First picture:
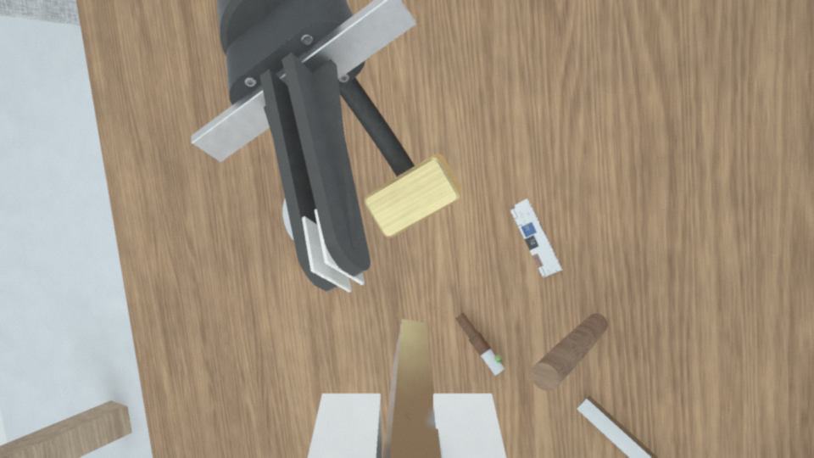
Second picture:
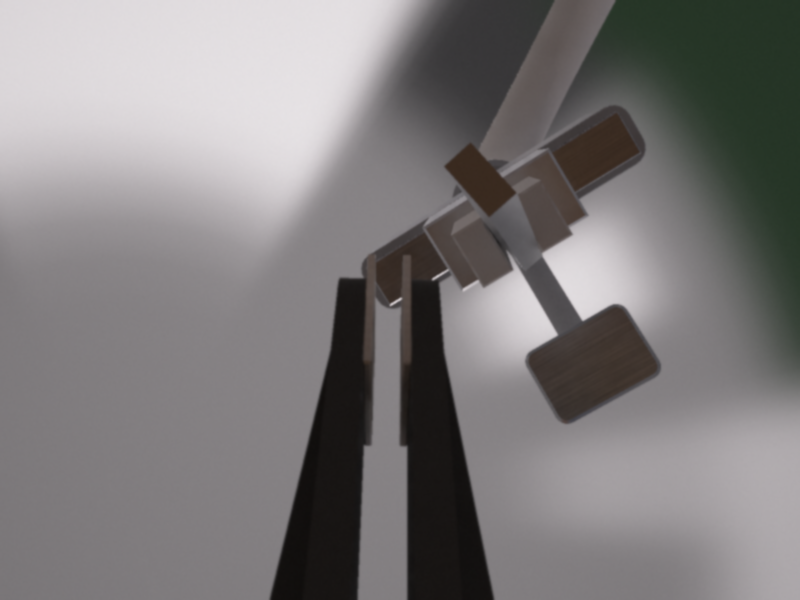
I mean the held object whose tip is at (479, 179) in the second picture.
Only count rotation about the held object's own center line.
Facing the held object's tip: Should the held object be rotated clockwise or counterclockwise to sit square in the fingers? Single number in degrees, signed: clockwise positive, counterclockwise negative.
+10.3

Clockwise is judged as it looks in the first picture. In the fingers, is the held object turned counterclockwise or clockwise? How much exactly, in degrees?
Clockwise, 10.3°

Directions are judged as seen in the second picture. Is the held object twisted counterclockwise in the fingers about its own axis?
Yes
